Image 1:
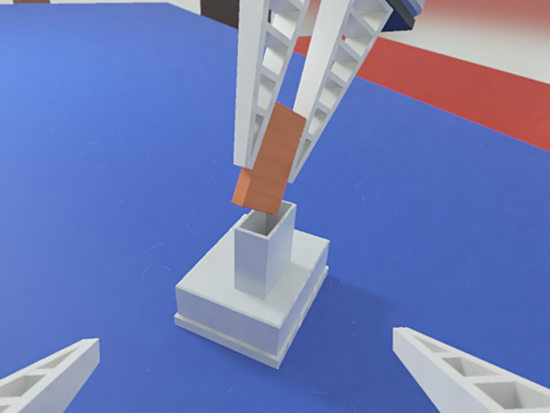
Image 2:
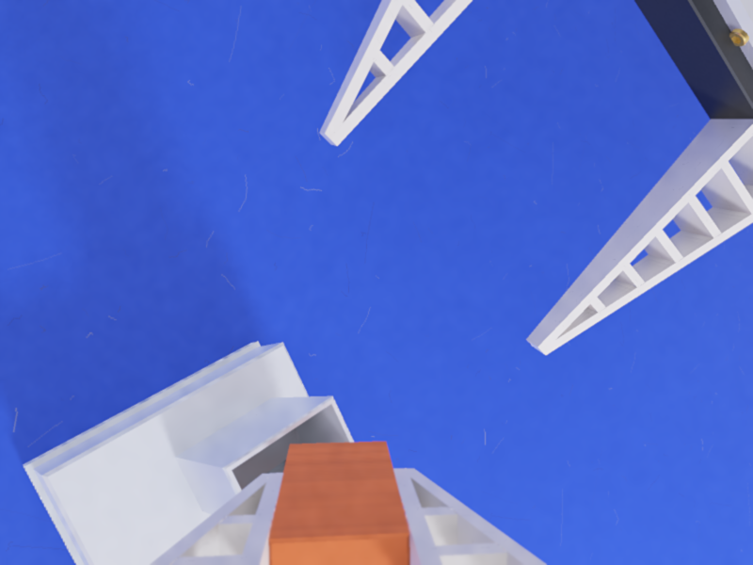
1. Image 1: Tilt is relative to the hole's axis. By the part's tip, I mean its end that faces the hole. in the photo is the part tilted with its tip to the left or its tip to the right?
left
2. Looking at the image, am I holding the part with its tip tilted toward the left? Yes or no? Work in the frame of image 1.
Yes
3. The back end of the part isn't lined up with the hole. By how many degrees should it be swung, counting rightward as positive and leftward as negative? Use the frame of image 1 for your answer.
-14°
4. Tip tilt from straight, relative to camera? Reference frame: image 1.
31° toward the camera.
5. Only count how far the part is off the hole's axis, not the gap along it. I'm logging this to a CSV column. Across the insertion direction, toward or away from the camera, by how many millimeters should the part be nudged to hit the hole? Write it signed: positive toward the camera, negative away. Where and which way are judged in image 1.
-5
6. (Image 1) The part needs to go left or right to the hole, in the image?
Right
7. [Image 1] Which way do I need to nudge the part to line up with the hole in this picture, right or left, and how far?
Right, 5 mm
